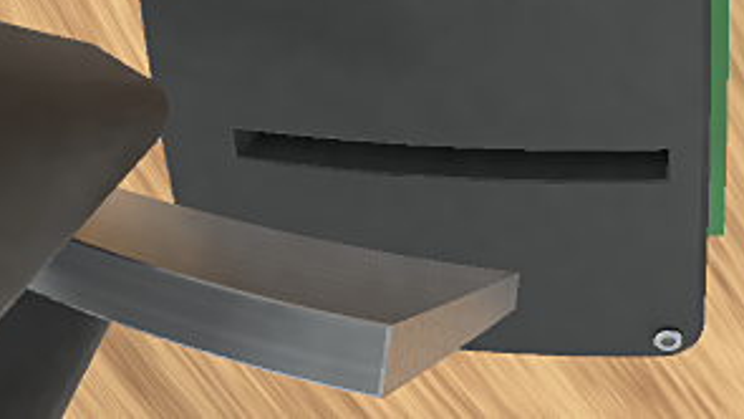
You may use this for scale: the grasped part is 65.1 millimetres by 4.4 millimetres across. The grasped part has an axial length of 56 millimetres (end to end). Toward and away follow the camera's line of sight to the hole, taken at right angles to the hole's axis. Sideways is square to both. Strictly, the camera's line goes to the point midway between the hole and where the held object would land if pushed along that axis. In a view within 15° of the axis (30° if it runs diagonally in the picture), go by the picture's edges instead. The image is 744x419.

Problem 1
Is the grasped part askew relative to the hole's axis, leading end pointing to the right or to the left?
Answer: Right

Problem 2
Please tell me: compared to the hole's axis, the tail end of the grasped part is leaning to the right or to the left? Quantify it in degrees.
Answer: Left, 15.6 degrees

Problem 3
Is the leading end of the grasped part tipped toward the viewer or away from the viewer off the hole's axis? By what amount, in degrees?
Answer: Away, 28.3 degrees

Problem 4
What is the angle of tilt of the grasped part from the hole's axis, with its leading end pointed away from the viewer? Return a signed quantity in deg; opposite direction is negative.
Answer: +28.3

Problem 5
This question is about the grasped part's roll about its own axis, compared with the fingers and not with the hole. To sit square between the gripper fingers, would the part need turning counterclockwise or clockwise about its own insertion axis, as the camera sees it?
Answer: Clockwise

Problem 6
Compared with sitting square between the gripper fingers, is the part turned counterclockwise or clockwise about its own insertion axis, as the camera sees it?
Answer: Counterclockwise

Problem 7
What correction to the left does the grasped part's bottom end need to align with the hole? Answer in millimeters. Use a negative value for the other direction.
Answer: -15

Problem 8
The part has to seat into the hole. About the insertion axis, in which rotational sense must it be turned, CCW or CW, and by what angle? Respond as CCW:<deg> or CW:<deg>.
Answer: CCW:5.3

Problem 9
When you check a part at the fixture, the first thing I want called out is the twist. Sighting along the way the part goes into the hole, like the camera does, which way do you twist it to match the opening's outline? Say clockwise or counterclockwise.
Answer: counterclockwise

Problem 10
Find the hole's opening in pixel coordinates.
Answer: (438, 162)

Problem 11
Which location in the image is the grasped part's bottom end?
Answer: (250, 241)

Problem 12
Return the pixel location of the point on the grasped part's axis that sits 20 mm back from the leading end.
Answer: (172, 238)

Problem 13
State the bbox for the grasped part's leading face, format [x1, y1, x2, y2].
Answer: [37, 162, 519, 308]

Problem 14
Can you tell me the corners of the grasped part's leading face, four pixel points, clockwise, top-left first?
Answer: (43, 162), (519, 272), (515, 308), (37, 193)

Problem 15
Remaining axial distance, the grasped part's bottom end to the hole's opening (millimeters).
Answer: 29 mm

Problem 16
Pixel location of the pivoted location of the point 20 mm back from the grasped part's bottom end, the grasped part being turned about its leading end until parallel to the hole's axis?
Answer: (175, 333)

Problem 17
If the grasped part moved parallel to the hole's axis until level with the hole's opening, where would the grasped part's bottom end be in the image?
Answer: (329, 143)
